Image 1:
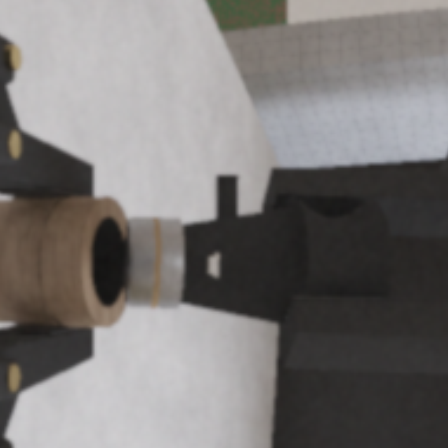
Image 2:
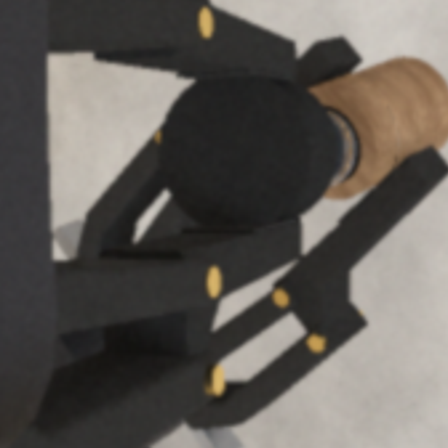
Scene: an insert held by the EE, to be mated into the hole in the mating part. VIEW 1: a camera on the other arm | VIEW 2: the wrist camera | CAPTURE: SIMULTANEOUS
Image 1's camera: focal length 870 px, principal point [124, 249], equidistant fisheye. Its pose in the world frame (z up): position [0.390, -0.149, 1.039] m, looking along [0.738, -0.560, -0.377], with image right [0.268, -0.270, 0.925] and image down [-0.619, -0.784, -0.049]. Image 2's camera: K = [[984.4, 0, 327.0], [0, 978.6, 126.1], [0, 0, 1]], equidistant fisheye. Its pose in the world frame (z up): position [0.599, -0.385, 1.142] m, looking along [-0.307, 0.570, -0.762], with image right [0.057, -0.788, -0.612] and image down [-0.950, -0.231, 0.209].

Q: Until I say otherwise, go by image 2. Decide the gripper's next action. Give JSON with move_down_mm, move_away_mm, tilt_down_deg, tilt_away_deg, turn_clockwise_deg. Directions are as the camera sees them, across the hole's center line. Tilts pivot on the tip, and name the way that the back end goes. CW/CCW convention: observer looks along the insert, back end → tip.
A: {"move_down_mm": 0.0, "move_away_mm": 0.0, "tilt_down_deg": 6, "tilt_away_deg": 25, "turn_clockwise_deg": 0}
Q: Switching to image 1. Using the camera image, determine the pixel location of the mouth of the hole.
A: [109, 262]
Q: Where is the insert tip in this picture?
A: [126, 262]
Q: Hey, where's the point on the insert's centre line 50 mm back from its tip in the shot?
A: [355, 267]
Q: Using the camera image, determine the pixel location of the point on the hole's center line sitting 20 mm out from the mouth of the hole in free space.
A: [199, 262]
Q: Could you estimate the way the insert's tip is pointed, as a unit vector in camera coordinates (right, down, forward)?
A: [-1.00, -0.03, -0.05]
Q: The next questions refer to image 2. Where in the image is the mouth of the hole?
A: [327, 144]
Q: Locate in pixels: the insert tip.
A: [317, 148]
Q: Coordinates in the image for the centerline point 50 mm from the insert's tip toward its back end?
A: [237, 151]
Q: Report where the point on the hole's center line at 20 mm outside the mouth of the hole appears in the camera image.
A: [274, 168]
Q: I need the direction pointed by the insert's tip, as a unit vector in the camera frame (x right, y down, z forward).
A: [0.28, 0.01, 0.96]
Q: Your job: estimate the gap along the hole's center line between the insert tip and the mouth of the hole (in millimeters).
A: 4 mm
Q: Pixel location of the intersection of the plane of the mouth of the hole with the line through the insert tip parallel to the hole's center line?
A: [327, 144]
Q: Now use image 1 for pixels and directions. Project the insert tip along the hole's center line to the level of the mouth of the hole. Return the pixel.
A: [109, 261]
